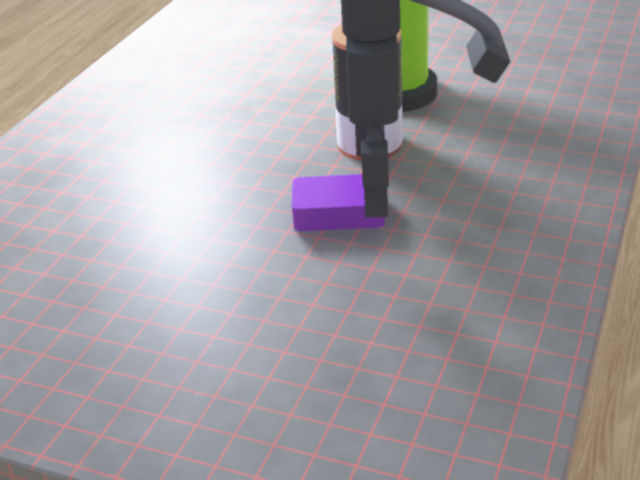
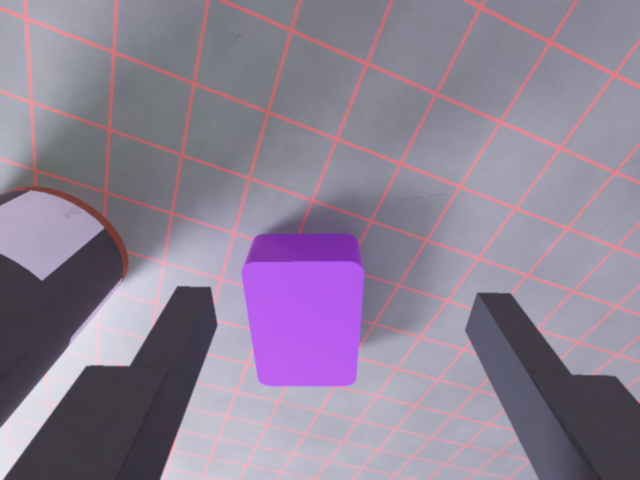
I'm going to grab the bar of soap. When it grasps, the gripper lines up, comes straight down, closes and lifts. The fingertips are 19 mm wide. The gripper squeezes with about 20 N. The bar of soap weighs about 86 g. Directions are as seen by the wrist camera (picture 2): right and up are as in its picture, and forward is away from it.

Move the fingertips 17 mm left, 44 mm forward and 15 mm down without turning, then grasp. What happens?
It's held firmly, and lifts cleanly.

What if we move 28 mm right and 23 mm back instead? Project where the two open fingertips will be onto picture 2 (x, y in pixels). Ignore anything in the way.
[282, 318] and [589, 324]

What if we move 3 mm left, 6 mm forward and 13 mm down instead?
[212, 333] and [456, 338]

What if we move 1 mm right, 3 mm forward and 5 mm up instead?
[220, 291] and [469, 296]

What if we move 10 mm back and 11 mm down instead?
[206, 341] and [482, 347]

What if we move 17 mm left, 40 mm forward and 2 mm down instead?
[207, 293] and [401, 297]

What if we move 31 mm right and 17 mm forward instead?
[298, 296] and [522, 301]

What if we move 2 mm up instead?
[215, 298] and [469, 304]
